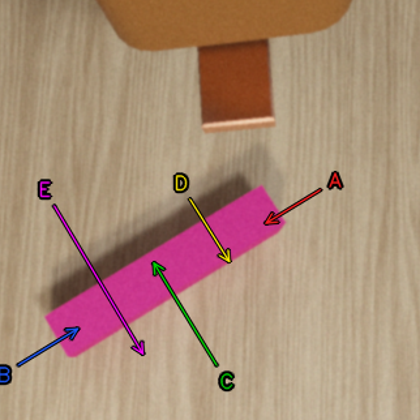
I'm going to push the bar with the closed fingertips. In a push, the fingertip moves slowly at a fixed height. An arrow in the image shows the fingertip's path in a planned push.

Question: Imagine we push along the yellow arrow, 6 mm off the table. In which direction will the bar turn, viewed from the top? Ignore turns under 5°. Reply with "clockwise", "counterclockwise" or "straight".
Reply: clockwise
